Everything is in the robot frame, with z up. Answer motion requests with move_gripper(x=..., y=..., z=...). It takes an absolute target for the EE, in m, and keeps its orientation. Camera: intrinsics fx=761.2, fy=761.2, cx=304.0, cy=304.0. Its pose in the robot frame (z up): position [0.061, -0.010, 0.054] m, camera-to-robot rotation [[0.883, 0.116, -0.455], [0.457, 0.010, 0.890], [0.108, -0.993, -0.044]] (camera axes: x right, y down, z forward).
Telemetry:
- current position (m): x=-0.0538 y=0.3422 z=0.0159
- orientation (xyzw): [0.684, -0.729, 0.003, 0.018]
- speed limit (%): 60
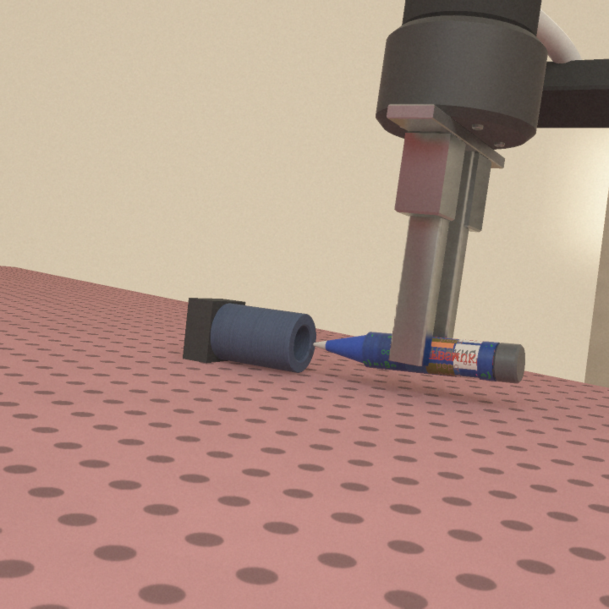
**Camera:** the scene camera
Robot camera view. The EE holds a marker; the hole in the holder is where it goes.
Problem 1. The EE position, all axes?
x=-0.0538 y=0.3422 z=0.0159
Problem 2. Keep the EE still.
move_gripper(x=-0.0538, y=0.3422, z=0.0159)
